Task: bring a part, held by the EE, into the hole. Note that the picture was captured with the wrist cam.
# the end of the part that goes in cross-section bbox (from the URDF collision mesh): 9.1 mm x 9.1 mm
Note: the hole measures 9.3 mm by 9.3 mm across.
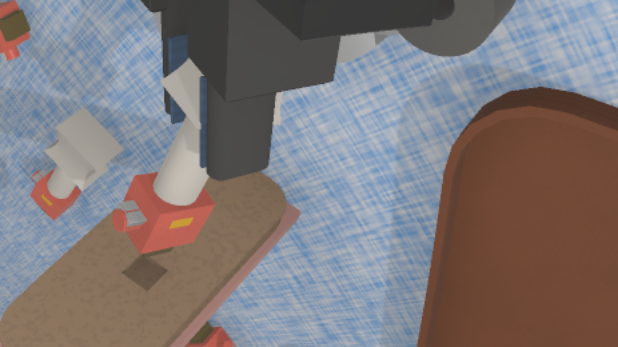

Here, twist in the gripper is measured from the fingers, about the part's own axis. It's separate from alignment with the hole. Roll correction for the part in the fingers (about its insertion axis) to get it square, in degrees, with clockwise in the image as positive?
12°
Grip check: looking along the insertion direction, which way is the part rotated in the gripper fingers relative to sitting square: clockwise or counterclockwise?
Counterclockwise
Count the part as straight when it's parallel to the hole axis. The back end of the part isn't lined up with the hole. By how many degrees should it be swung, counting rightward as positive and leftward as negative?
-13°
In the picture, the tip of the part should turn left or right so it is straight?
right
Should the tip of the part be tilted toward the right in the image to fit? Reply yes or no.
yes
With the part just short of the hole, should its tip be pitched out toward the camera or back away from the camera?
Back away from the camera
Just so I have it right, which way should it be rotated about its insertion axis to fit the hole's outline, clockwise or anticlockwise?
Anticlockwise
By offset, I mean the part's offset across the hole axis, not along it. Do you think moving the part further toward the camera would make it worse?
No
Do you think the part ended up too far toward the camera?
No
